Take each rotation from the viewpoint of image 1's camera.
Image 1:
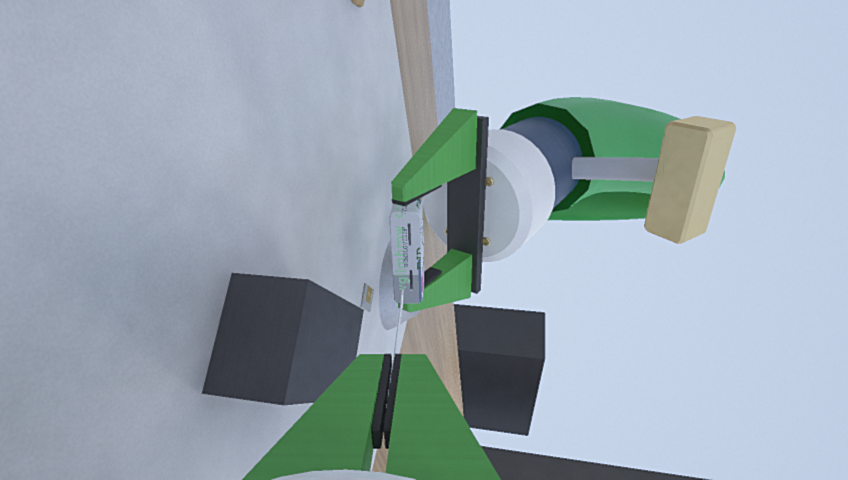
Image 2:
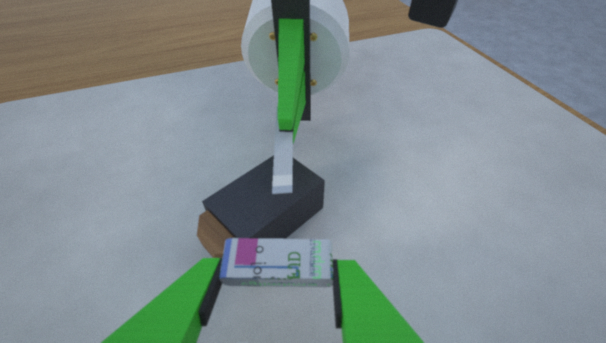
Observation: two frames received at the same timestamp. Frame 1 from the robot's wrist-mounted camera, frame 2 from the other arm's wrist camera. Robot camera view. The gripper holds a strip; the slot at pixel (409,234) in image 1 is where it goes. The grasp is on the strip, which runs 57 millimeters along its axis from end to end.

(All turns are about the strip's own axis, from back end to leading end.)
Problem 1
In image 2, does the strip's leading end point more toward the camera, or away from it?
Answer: toward
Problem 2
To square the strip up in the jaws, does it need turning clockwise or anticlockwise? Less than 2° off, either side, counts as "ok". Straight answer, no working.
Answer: anticlockwise
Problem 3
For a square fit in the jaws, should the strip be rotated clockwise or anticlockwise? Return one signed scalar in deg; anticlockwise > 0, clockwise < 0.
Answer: 6
